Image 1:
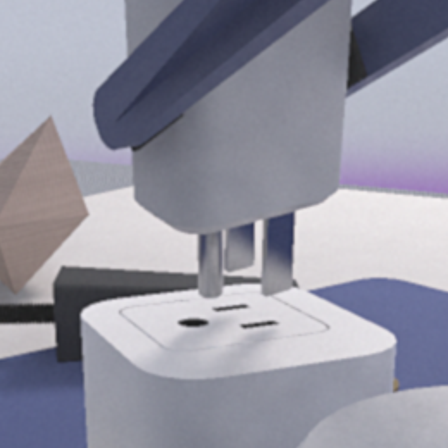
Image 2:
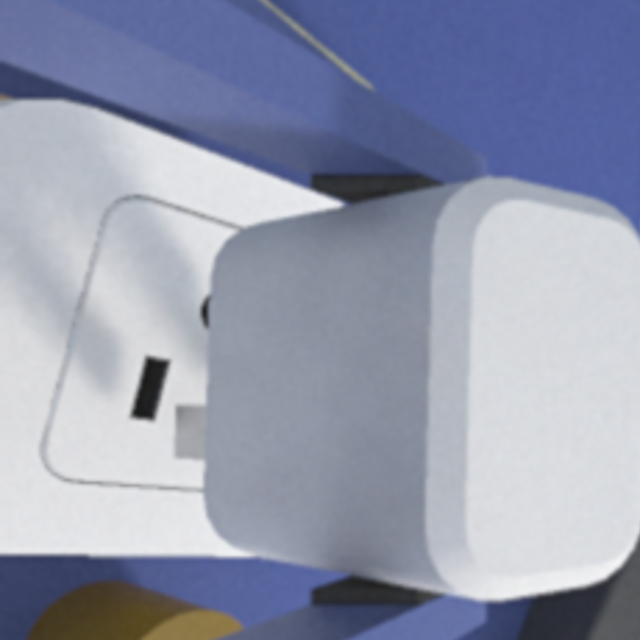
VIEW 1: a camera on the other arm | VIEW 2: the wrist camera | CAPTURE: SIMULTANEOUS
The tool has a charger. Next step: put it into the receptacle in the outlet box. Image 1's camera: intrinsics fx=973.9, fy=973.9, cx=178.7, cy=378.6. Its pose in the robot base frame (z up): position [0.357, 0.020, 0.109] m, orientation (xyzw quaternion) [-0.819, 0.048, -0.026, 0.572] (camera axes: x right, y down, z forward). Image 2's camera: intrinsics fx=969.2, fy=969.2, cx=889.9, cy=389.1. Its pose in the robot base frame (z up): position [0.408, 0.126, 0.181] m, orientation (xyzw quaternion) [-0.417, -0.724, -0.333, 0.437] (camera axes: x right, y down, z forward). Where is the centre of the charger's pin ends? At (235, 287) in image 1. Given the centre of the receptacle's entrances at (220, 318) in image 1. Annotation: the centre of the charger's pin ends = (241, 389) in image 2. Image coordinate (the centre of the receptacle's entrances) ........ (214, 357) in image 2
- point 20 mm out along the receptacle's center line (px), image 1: (221, 216)
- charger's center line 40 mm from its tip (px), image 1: (238, 79)
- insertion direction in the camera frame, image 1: [0.01, 0.94, 0.34]
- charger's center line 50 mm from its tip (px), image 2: (486, 389)
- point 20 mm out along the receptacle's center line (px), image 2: (321, 374)
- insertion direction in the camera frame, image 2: [-0.91, -0.12, 0.40]
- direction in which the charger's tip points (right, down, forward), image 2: [-0.84, 0.00, 0.55]
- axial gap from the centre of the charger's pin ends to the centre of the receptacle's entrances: 6 mm
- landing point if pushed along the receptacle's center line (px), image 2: (211, 384)
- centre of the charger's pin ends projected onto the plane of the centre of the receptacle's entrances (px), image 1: (235, 316)

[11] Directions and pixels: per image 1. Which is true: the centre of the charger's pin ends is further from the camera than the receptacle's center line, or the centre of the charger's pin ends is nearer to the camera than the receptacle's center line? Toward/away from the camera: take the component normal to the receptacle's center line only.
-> further

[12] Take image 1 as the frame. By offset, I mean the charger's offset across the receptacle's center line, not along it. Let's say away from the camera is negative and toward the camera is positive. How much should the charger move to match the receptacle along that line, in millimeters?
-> +2 mm

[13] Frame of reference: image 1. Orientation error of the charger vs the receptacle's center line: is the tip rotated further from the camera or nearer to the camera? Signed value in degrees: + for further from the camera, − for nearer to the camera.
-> 12

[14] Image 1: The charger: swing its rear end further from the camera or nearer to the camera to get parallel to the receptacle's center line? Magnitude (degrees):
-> further, 12°

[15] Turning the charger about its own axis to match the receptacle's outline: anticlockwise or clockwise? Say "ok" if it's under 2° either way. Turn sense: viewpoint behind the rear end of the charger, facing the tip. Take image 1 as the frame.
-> clockwise

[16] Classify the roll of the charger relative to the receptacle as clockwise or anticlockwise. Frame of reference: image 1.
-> anticlockwise

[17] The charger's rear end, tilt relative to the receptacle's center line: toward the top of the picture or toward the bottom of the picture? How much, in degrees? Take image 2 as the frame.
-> up, 5°

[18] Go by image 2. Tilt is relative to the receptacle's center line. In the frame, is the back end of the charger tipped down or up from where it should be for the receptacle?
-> up

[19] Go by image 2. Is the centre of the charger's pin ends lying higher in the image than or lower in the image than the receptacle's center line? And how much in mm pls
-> lower, 3 mm

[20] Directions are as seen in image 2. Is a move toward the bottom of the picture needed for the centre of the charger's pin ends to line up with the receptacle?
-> no
